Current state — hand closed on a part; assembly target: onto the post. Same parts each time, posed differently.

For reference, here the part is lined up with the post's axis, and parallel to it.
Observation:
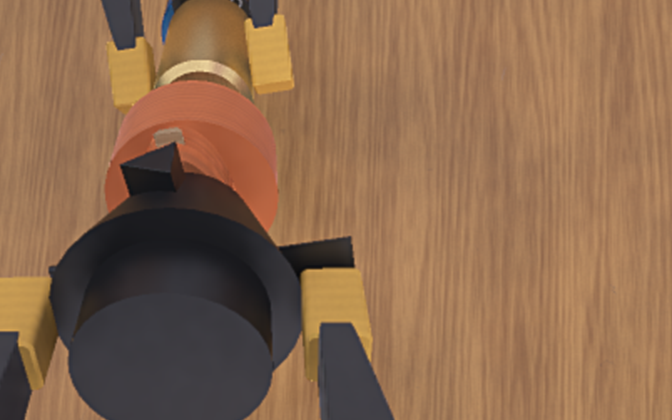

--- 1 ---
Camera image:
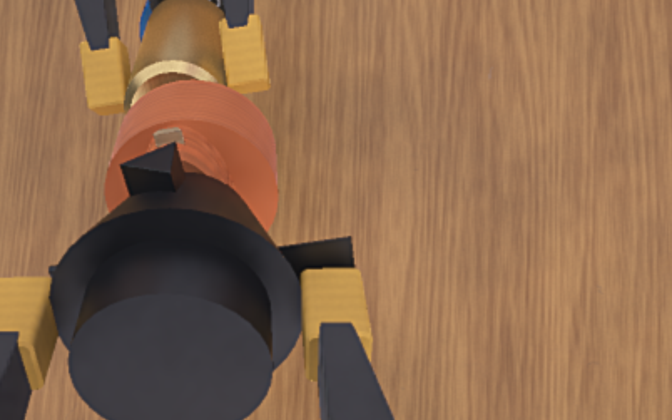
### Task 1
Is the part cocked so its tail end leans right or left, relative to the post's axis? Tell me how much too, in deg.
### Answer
0°
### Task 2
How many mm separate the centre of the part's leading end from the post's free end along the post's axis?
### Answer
18 mm

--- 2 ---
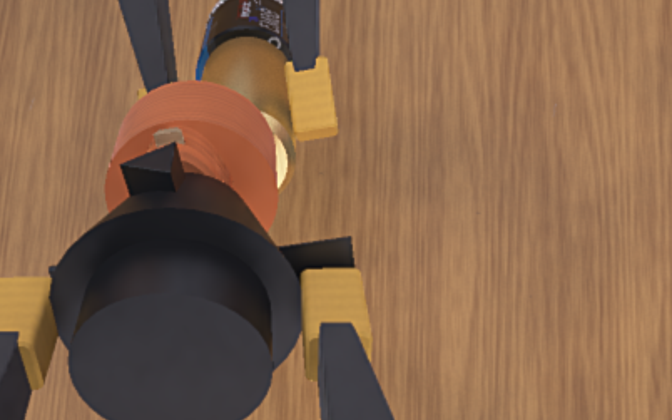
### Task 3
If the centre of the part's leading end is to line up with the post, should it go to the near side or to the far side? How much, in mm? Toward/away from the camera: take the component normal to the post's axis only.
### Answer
far side, 1 mm
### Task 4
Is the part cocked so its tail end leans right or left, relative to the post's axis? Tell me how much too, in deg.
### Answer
right, 2°
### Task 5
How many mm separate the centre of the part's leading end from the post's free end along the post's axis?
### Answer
1 mm
